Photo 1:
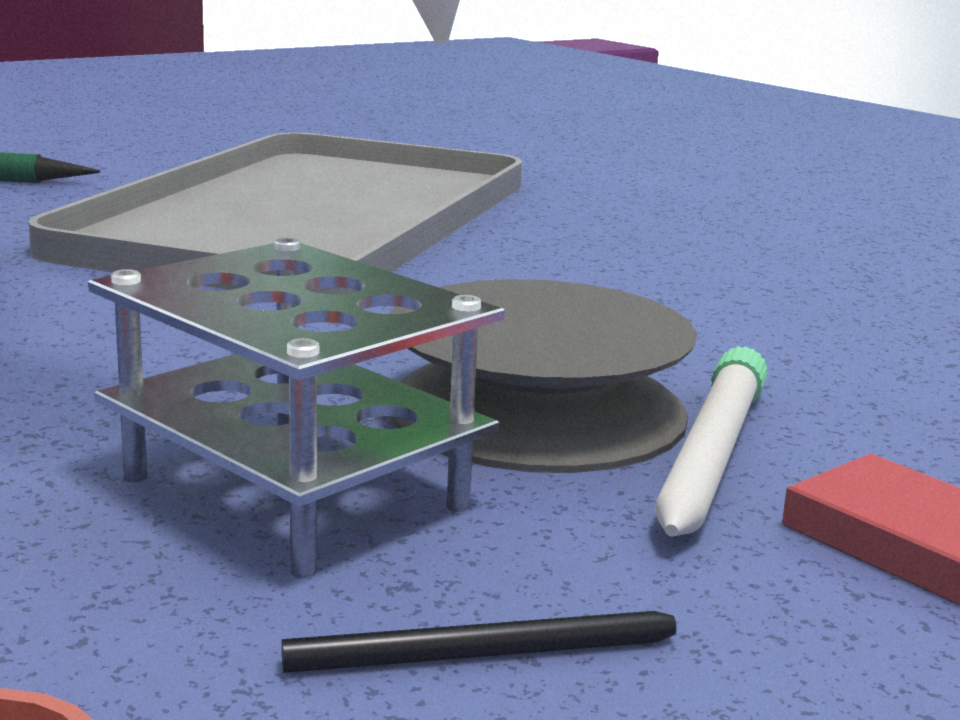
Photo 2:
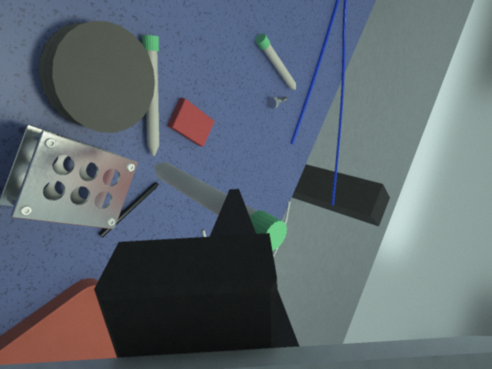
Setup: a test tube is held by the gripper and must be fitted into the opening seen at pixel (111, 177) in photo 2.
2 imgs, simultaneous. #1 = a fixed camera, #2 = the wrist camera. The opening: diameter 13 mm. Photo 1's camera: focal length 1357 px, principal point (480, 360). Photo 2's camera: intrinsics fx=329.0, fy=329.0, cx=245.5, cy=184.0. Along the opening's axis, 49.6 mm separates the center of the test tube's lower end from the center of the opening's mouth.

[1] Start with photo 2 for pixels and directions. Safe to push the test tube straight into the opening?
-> No. Swing the test tube's tail end 6 degrees toward the top of the picture and 6 degrees away from the viewer, pivoting on its tip. Move the test tube 17.9 mm toward the bottom of the picture and 7.8 mm away from the viewer. Then push it straight in.
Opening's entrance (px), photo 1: (389, 304)
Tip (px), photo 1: (441, 43)
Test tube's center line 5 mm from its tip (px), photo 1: (439, 17)
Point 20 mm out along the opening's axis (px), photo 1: (391, 206)
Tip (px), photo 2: (156, 166)
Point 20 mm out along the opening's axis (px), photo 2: (127, 184)
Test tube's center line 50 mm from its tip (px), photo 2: (203, 194)
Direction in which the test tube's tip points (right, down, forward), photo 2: [-0.66, -0.31, 0.69]
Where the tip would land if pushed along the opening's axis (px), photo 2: (113, 150)
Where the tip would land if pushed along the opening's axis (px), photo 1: (434, 280)
